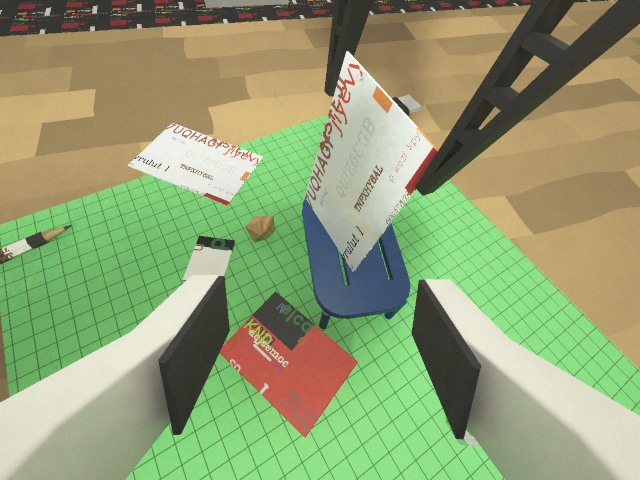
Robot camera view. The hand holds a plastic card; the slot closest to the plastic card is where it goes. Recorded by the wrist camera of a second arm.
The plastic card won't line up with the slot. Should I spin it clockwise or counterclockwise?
Spin it 21° clockwise.
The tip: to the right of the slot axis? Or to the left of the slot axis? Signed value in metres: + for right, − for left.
-0.0061
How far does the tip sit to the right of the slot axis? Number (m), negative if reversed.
-0.0061
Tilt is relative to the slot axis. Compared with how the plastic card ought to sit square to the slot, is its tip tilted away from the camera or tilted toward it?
Toward it
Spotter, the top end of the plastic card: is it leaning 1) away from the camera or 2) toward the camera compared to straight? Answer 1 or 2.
1
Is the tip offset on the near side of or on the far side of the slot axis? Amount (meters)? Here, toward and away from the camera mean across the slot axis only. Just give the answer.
far side, 0.0014 m
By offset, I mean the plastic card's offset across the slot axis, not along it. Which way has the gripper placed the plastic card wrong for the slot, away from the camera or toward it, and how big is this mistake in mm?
Away from the camera, 1.4 mm.
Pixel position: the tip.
(328, 232)
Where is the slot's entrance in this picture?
(337, 238)
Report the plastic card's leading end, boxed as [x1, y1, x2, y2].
[305, 198, 352, 270]
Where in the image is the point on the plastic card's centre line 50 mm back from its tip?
(356, 171)
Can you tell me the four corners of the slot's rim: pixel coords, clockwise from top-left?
(327, 200), (331, 199), (349, 284), (345, 284)
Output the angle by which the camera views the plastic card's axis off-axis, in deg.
35°
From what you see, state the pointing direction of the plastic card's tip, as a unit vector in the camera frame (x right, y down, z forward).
[-0.23, 0.52, 0.82]
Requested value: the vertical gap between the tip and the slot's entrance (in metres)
0.0026 m
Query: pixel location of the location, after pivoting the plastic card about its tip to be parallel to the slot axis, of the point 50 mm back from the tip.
(339, 172)
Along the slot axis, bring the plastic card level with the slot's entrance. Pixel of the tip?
(327, 234)
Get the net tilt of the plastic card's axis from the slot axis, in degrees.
9°
